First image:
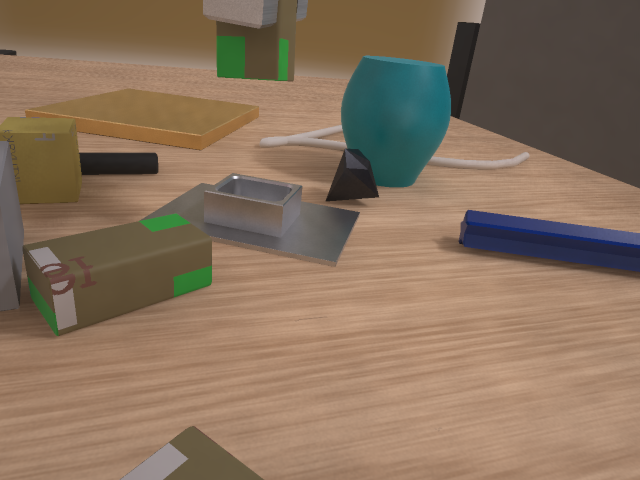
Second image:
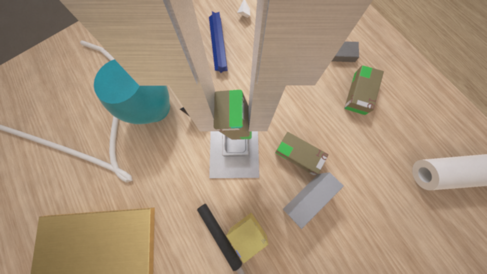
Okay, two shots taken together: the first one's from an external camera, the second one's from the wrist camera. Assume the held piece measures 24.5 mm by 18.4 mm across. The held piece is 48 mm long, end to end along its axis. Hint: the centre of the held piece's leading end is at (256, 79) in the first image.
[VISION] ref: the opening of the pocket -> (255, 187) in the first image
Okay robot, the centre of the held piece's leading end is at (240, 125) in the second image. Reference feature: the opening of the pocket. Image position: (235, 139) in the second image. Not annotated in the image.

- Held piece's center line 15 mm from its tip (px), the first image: (257, 35)

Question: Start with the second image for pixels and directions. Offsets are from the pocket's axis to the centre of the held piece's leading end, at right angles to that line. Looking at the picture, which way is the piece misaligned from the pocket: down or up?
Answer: Up

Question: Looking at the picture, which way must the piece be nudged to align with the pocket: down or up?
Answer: Down
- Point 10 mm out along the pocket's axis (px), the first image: (256, 165)
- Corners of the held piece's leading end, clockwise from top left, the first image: (214, 77), (235, 77), (295, 81), (280, 81)

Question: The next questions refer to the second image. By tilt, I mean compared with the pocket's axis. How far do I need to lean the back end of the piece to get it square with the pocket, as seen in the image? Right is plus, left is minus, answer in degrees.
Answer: 5.2°
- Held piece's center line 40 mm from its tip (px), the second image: (230, 112)
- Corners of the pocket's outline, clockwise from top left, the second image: (225, 127), (244, 126), (245, 151), (224, 152)
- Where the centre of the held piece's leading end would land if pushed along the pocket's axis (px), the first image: (251, 195)

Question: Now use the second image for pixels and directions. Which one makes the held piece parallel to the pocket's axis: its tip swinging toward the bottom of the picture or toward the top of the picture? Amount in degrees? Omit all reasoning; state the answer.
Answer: Down, 4.1°

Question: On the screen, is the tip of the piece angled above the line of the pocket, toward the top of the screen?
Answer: Yes
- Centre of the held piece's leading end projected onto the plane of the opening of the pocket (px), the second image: (244, 137)
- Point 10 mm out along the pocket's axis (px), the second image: (233, 137)
